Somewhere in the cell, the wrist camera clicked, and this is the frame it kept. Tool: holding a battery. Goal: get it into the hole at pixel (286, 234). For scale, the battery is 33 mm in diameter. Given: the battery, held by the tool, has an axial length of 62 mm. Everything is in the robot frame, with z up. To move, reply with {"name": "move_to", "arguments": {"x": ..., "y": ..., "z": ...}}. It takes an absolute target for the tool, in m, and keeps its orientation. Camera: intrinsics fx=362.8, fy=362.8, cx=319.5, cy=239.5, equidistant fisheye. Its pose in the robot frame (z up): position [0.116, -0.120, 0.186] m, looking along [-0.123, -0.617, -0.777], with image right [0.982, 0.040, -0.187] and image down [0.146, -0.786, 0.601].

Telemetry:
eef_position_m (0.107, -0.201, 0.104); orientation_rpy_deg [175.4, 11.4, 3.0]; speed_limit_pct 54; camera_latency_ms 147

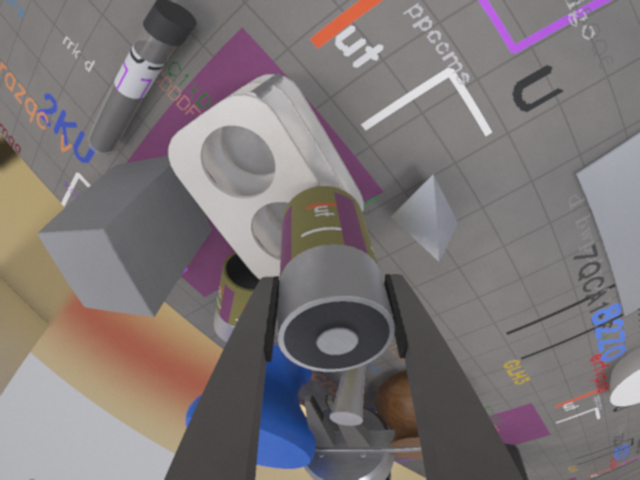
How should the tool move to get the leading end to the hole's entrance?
{"name": "move_to", "arguments": {"x": 0.090, "y": -0.214, "z": 0.099}}

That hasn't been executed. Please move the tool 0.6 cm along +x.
{"name": "move_to", "arguments": {"x": 0.113, "y": -0.201, "z": 0.104}}

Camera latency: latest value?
147 ms
